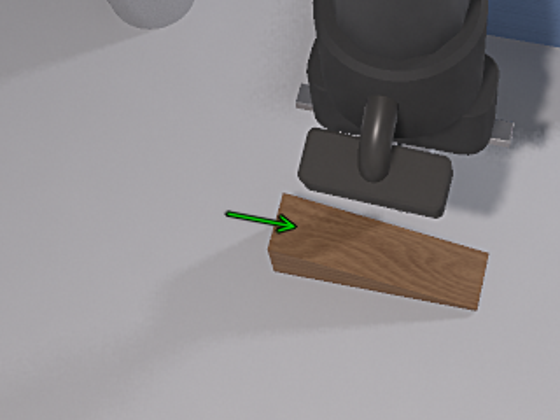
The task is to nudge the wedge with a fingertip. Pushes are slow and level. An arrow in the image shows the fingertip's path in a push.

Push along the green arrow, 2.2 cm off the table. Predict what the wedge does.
It slides along with almost no turn.
